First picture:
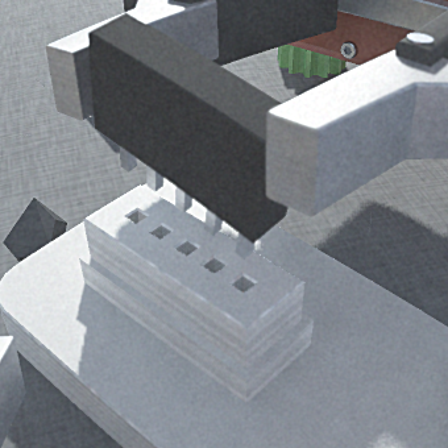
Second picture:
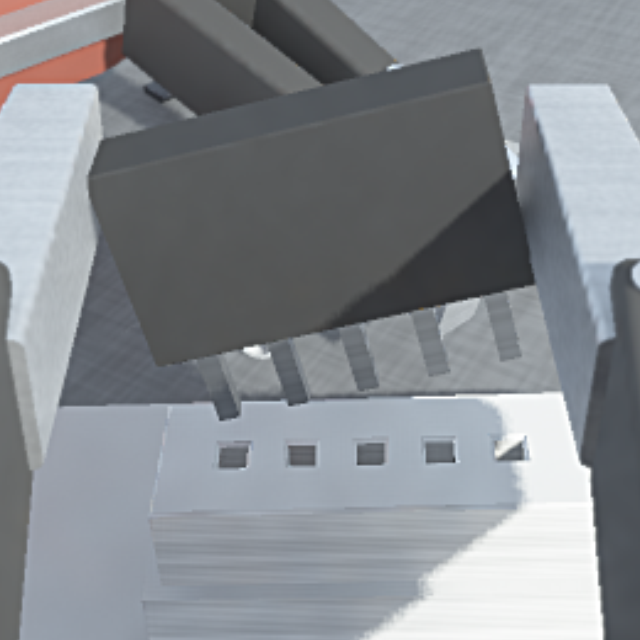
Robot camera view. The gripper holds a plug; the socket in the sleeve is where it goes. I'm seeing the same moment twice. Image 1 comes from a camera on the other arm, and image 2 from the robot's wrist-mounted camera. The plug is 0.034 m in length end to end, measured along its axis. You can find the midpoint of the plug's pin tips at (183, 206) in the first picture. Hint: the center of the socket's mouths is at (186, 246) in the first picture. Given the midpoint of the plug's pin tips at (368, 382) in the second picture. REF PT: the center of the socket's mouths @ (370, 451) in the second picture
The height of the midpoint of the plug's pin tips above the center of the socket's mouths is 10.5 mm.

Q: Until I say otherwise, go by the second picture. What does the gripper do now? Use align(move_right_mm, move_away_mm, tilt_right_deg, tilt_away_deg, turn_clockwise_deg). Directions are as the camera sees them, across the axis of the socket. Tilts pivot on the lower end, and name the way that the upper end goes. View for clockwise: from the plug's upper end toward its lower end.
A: align(-0.2, 0.0, 12, -6, 2)
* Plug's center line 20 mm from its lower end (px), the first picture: (187, 133)
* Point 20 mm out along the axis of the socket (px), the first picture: (181, 167)
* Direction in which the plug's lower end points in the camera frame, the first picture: [-0.12, 0.46, 0.88]
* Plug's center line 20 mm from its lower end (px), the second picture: (321, 232)
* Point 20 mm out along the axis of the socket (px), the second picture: (363, 316)
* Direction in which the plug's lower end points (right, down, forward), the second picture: [0.26, 0.87, 0.41]
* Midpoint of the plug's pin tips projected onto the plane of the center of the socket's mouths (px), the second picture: (372, 450)
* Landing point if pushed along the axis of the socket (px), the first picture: (186, 246)
